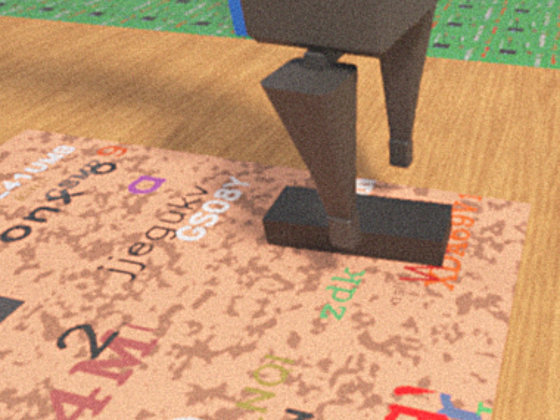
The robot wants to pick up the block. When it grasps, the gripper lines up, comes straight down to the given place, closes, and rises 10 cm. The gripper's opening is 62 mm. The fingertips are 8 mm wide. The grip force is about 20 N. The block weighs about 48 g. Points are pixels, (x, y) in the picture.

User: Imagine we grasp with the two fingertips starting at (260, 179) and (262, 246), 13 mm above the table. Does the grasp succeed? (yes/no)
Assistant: no
